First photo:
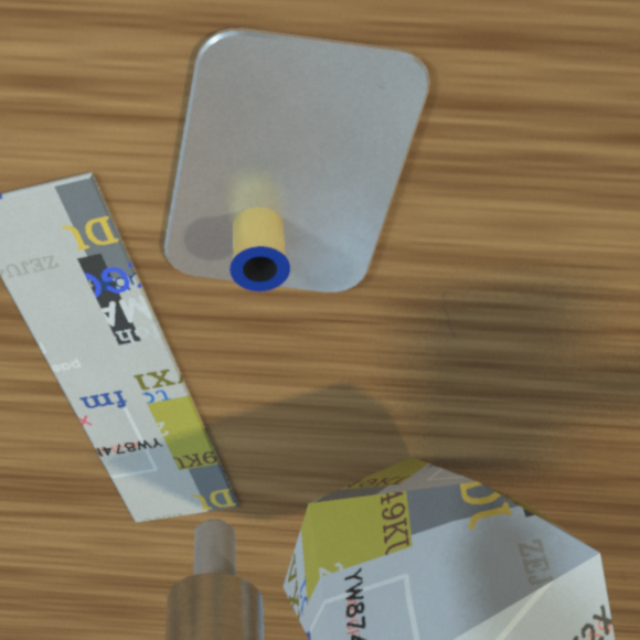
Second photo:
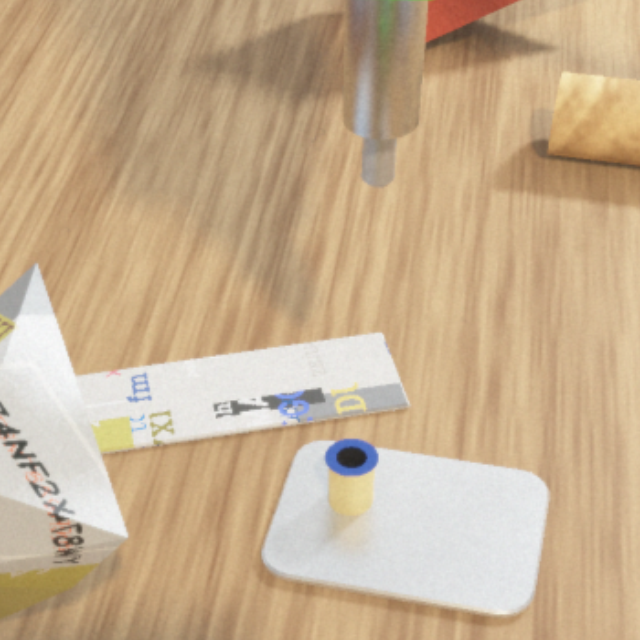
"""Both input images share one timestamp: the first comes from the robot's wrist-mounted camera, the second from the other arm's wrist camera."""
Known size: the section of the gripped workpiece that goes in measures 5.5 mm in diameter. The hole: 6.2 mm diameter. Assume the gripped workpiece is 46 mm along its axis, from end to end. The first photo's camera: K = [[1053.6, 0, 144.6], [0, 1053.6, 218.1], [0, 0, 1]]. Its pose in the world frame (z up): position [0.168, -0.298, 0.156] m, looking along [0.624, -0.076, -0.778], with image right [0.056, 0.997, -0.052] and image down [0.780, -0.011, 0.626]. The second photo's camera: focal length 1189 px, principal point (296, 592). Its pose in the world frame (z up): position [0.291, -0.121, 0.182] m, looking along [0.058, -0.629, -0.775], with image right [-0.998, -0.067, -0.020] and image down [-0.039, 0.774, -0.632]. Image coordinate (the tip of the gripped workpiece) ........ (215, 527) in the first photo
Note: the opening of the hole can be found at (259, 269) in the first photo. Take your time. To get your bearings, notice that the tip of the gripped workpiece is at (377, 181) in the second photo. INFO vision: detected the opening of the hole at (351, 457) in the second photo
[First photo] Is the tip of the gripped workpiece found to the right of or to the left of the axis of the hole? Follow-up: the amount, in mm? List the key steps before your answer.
Tip at (215, 527), hole at (259, 269)
Gap along the axis ≈ 56.5 mm
Pushed straight in, it lands at (215, 256)
Its miss has a component of 44.4 px to the left
Scale that way ≈ 5.62 px/mm
Offset = 44.4 / 5.62 = 7.9 mm
Answer: Left, 7.9 mm

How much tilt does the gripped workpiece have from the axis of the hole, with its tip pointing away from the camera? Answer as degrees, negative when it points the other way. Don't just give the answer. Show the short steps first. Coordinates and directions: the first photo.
If it were straight, the gripped workpiece would be seen about 55° from end-on
It's seen about 54° from end-on
Its tail end leans 55 - 54 = 1° nearer to the camera, so its tip points further from the camera
Answer: 1

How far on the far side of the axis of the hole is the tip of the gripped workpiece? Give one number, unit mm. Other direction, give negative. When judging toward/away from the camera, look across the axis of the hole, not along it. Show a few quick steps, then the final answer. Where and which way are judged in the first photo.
The first photo: tip at (215, 527), hole at (259, 269)
The second photo: tip at (377, 181), hole at (351, 457)
Let g be the gap along the axis, d the offset away from the first photo's camera, and s the offset to the right in the first photo
s ≈ -7.9 mm
In the first photo it looks 34.8 mm out along the axis: 0.66 g + 0.75 d + 0.02 s = 34.8
In the second photo it looks 3.4 mm across the axis (right is positive): -1.0 d - 0.01 s = 3.4
Solving: g = 56.7 mm, d = -3.3 mm
Answer: -3.3

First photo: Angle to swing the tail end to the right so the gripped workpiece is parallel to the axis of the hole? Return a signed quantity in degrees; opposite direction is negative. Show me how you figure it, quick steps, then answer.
Tip at (215, 527)
10 mm back along its center line: (214, 593)
If it were straight, that would be at (214, 593)
The difference has a component of 0.3 px to the left
At about 7.78 px/mm, that's 0.3 / 7.78 = 0.0 mm
Its tail end leans asin(0.0 / 10) = 0° that way
Answer: 0
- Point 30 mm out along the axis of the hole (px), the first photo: (266, 395)
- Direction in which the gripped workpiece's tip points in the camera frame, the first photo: [0.06, -0.62, 0.78]
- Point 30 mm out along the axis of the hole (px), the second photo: (354, 337)
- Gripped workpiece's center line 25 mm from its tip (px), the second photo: (385, 32)
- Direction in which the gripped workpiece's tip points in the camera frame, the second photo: [0.01, 0.63, 0.77]
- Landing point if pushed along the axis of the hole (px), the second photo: (368, 430)

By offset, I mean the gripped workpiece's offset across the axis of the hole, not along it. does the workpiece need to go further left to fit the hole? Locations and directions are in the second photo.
yes

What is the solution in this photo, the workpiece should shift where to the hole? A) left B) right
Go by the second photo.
A
